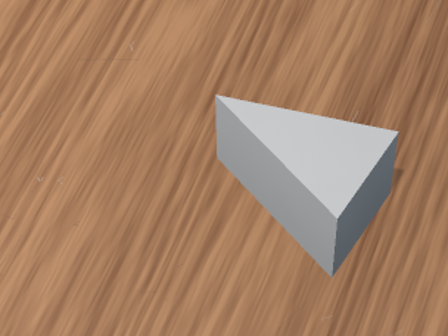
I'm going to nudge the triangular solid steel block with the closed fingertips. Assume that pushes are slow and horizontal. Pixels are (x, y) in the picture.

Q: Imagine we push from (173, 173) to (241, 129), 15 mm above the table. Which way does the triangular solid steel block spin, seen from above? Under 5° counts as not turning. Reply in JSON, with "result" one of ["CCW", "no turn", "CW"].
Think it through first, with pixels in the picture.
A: In the picture, it goes mostly right.
The center of mass is at (314, 178). Projected to the push's height, it's at (313, 185).
The push's line passes above the center of mass.
Pushing right, above the center of mass, turns it clockwise.
Answer: {"result": "CW"}
